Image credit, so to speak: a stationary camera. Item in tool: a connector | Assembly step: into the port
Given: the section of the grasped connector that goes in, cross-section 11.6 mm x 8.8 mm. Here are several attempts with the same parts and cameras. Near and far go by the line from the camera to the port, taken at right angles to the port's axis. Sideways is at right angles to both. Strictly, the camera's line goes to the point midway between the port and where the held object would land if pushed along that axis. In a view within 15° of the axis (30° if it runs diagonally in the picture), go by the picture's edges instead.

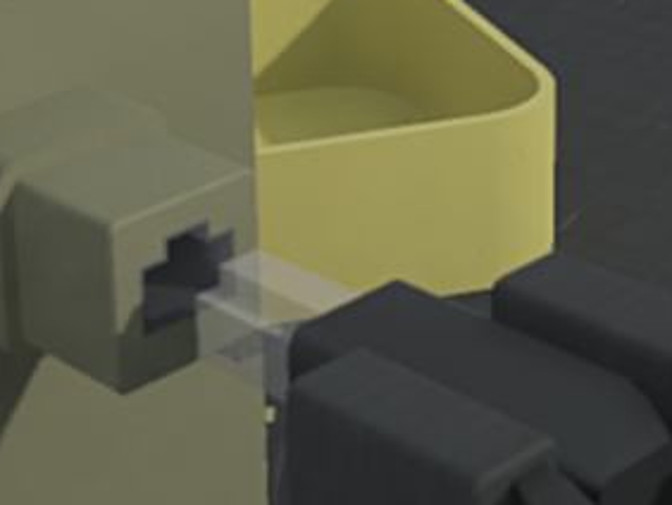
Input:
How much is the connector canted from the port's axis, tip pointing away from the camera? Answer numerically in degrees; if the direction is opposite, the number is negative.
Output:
0
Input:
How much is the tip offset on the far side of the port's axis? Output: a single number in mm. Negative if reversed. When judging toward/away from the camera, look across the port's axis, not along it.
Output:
0.0
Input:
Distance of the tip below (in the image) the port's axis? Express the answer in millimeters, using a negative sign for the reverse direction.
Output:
0.0
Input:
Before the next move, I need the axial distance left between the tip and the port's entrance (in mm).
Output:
7.5

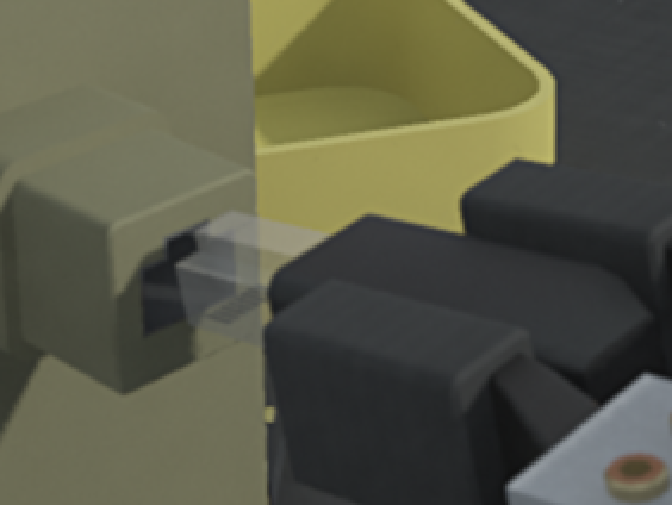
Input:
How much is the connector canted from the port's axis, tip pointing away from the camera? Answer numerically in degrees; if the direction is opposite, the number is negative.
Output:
+3
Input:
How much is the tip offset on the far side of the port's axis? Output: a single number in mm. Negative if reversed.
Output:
-1.9
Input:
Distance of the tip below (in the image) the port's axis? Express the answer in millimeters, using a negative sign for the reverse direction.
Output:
-2.5
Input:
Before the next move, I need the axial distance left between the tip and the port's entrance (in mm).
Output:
5.1

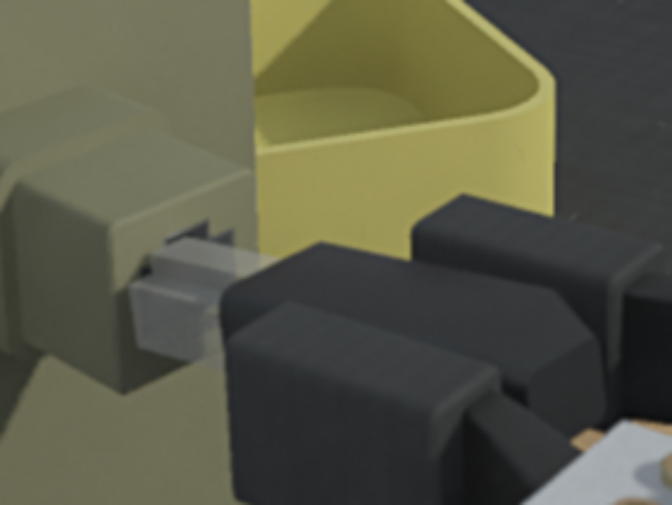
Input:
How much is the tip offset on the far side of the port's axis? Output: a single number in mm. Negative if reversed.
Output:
-2.3
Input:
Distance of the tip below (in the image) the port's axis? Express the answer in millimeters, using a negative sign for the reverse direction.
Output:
+1.9
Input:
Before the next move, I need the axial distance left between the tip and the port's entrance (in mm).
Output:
1.0

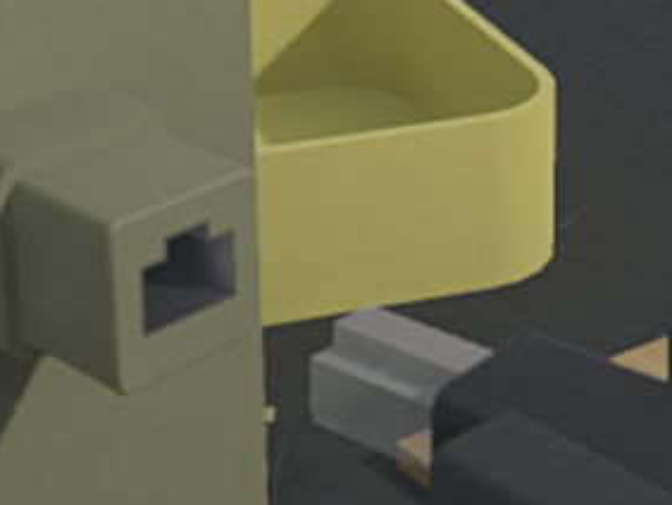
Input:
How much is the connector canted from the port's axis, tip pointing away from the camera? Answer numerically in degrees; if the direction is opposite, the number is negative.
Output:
-4
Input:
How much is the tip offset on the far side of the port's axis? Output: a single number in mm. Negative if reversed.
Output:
-1.4
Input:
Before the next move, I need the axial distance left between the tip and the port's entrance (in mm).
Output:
24.3

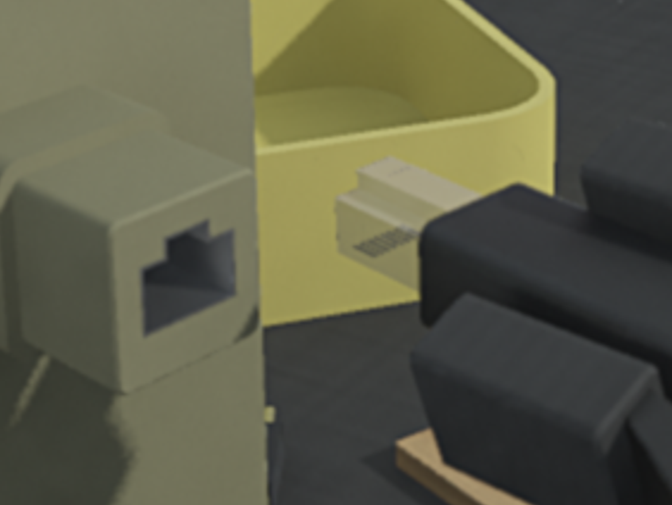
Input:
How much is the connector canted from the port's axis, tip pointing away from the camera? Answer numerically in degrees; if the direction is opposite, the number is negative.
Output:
+3
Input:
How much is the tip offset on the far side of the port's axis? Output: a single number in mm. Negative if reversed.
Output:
+22.1
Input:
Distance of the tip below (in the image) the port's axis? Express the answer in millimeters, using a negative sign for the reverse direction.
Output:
-15.2
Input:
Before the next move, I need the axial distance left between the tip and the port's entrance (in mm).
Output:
0.5

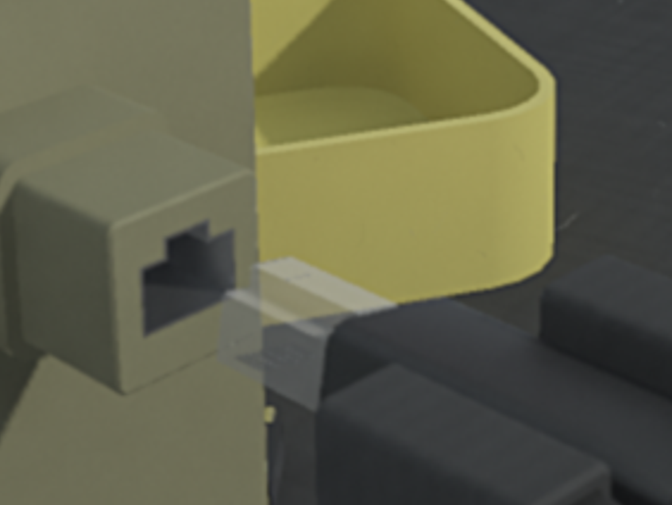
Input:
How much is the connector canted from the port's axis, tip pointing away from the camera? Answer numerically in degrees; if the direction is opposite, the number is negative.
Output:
0
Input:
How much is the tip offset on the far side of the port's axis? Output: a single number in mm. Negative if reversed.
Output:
-7.9
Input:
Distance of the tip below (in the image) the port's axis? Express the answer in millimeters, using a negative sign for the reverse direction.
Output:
-0.3
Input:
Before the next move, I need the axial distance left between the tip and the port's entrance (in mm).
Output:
17.7

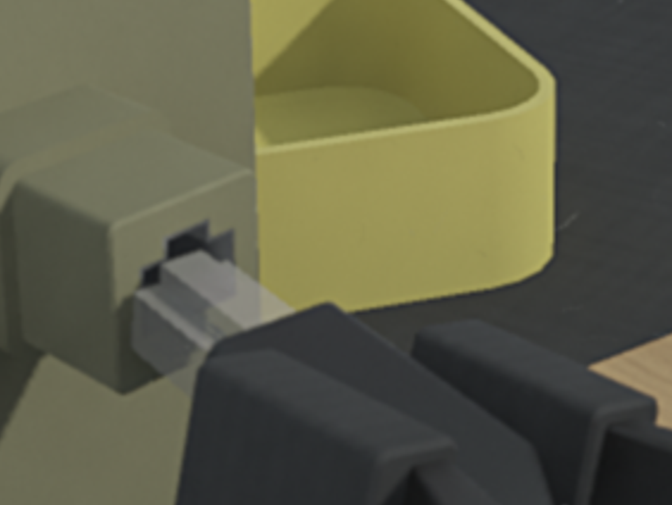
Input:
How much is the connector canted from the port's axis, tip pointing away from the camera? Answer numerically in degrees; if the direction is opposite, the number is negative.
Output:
+2
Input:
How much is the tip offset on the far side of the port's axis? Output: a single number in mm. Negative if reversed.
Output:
-1.1
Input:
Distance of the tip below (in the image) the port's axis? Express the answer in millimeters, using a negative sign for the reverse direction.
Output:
+2.4
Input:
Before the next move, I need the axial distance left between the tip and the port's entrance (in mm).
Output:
1.1

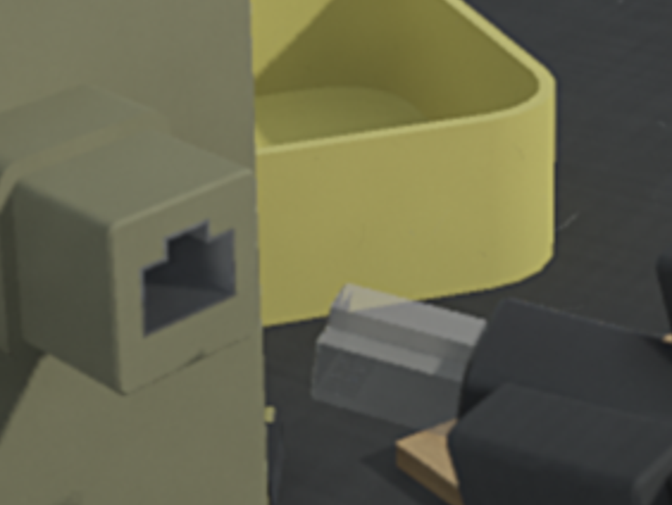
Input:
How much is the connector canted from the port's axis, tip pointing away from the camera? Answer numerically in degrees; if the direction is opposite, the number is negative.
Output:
-26
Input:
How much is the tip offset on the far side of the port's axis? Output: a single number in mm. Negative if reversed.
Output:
+8.3
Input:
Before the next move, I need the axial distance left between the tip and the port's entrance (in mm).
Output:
13.5
